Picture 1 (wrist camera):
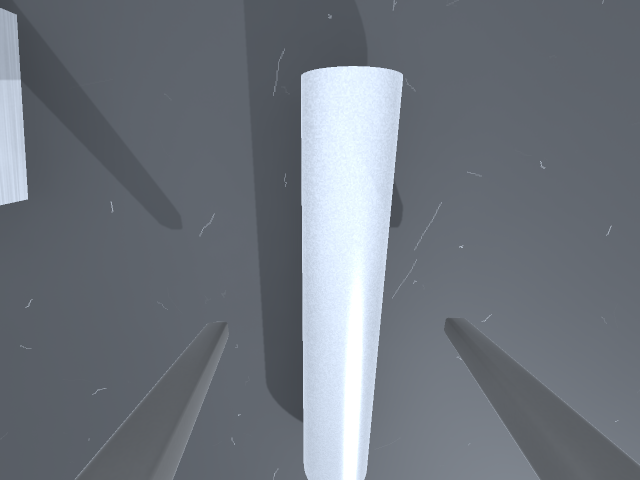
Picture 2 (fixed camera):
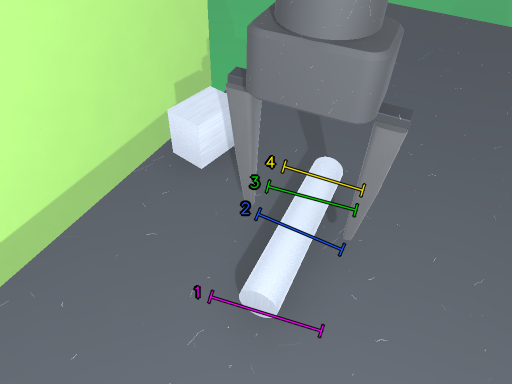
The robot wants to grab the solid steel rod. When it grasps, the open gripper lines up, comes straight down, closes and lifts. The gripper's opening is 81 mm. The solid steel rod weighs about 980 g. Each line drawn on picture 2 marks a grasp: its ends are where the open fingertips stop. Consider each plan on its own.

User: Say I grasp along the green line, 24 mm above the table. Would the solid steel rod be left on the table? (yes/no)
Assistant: yes

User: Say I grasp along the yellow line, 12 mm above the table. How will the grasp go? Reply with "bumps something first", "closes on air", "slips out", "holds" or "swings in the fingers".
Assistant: swings in the fingers

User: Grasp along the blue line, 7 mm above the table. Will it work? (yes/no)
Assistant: yes
